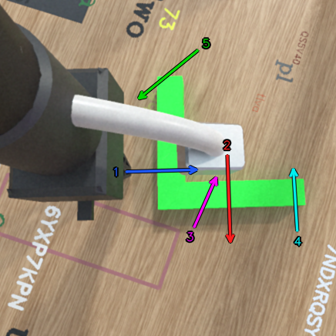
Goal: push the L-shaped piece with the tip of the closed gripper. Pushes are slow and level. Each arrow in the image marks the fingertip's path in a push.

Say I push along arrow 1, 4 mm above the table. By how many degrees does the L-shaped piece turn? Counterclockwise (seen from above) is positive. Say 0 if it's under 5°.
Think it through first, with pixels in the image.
The push goes from [126, 171] to [196, 169].
In the image, it goes mostly right.
The center of mass is at [204, 166].
The push's line passes through the center of mass.
Pushing right, through the center of mass, slides it with almost no turn.
Answer: 0
